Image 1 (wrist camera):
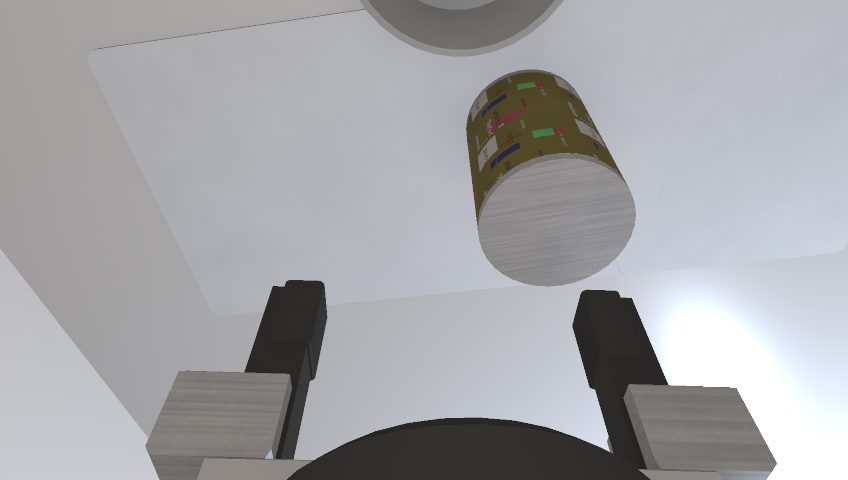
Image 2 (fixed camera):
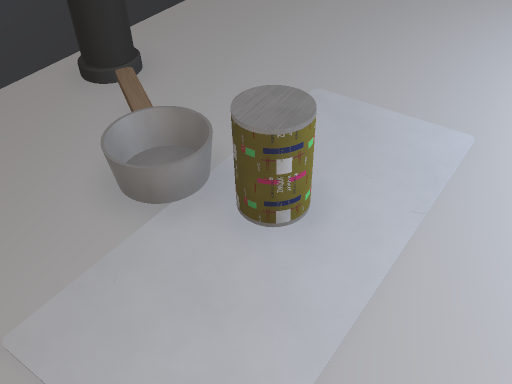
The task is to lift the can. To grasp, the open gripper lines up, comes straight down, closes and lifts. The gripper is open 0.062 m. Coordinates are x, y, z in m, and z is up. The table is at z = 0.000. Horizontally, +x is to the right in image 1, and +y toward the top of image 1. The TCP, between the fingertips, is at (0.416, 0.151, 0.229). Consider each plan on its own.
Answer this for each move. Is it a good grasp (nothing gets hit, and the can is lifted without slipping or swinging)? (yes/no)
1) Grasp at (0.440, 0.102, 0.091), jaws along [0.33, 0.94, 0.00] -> no
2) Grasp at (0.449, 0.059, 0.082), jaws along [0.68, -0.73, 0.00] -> no
